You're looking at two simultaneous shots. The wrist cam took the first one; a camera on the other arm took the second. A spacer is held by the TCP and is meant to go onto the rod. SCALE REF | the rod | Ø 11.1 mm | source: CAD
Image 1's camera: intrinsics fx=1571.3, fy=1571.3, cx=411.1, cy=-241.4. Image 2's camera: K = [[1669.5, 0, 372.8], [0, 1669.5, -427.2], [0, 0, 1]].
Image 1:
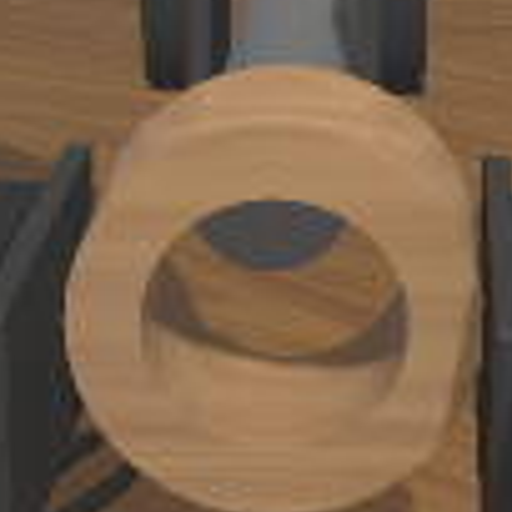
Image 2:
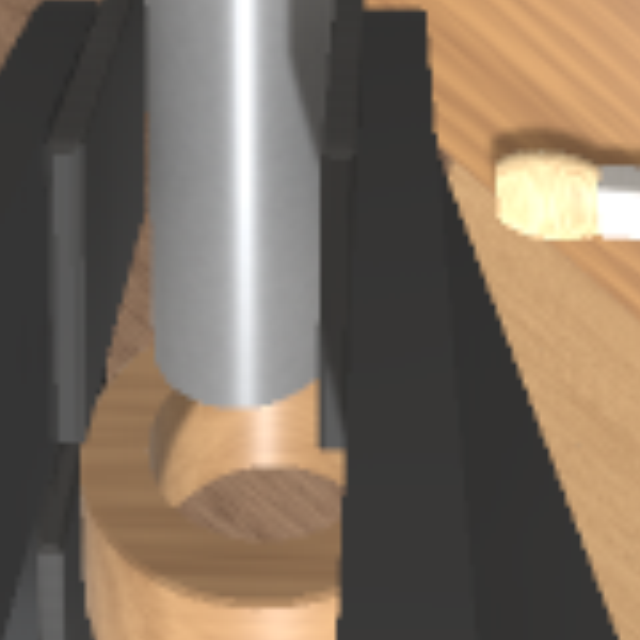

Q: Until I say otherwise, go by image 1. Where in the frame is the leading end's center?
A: (287, 243)
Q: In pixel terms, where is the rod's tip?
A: (270, 195)
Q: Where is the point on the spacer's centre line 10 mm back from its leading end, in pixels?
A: (274, 325)
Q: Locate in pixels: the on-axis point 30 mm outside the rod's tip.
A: (219, 462)
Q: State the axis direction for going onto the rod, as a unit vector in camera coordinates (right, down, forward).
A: [-0.01, -0.16, 0.99]
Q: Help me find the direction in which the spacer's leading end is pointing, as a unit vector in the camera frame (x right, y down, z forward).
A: [-0.01, -0.16, 0.99]
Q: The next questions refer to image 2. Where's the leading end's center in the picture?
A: (269, 438)
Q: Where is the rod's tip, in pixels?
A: (243, 340)
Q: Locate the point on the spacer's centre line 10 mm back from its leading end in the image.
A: (269, 560)
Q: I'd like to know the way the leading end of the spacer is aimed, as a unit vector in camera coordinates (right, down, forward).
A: [0.02, -0.95, -0.30]
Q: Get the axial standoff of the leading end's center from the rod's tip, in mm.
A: 7.4 mm
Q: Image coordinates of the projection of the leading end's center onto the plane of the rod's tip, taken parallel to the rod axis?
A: (269, 344)
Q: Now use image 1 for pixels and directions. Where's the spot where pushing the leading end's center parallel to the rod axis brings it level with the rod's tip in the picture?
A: (295, 192)
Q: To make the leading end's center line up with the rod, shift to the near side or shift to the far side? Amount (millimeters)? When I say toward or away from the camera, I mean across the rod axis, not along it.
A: Far side, 0.5 mm
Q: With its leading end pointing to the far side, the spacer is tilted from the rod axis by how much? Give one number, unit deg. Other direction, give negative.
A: 0
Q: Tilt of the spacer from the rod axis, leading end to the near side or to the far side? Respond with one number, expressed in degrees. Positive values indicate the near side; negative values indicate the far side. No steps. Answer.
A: 0
